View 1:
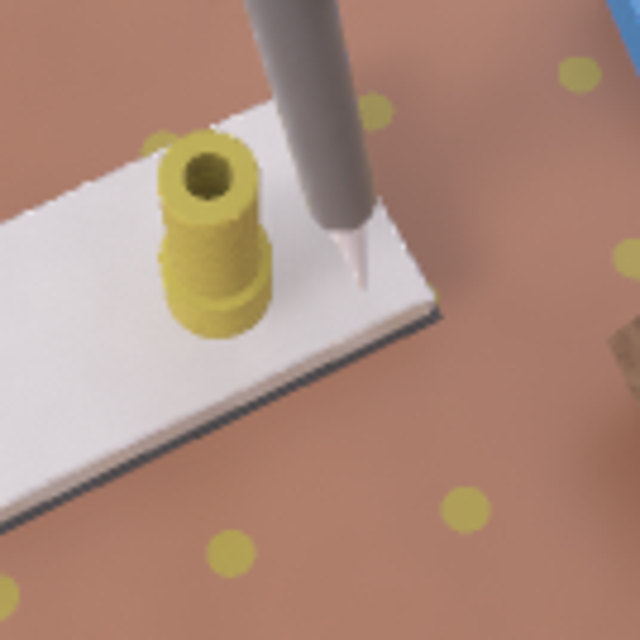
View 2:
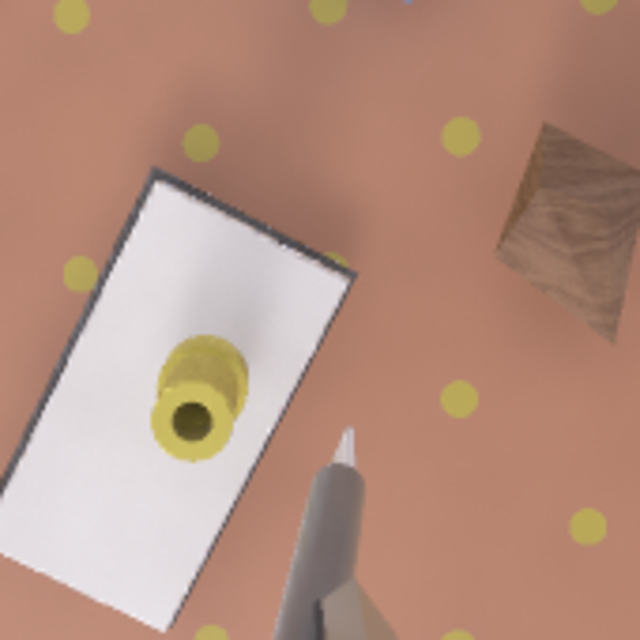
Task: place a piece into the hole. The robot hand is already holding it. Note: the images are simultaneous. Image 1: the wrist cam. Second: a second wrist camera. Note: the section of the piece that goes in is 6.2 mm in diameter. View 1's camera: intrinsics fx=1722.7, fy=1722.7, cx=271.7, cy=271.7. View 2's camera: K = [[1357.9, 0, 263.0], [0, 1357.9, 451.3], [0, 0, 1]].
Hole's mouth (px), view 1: (208, 176)
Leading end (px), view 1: (364, 288)
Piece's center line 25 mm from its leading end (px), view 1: (349, 231)
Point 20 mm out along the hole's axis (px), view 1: (203, 122)
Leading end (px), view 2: (349, 429)
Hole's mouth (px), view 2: (192, 422)
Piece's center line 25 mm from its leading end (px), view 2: (342, 468)
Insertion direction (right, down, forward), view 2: [0.01, -0.21, 0.98]
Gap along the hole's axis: 1 mm
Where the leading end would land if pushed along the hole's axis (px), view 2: (349, 428)
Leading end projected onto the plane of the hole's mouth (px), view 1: (364, 291)
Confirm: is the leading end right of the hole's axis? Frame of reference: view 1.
Yes
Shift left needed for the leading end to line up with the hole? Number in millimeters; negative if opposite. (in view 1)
24
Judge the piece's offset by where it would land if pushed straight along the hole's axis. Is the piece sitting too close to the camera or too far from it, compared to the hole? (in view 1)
Too close
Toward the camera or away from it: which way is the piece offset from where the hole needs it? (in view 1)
Toward
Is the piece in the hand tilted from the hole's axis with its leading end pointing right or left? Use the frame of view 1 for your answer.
Right
